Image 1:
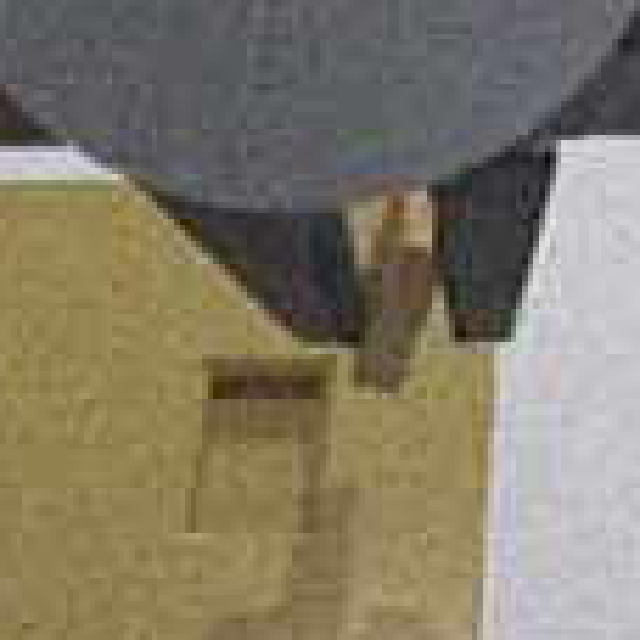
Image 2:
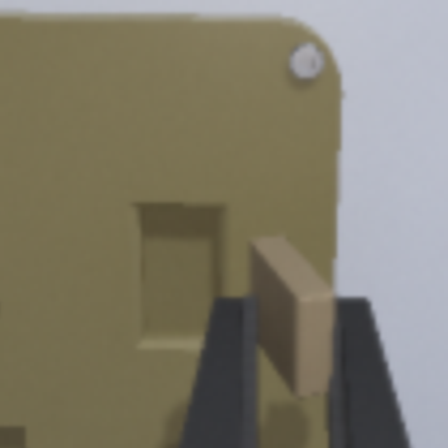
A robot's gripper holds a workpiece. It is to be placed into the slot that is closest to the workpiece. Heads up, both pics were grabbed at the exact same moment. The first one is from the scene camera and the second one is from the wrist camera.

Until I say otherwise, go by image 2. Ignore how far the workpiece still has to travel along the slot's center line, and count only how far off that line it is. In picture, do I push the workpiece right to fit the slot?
No
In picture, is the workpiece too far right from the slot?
Yes
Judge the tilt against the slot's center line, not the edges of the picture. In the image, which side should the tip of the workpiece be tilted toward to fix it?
Right
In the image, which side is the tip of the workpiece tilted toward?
Left
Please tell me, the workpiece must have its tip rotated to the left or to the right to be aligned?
To the right.
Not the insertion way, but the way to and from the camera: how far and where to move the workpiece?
5.4 mm farther from the camera
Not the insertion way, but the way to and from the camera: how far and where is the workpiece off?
5.4 mm too close to the camera
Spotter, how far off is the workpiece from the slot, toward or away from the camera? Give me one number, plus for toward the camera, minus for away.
+5.4 mm
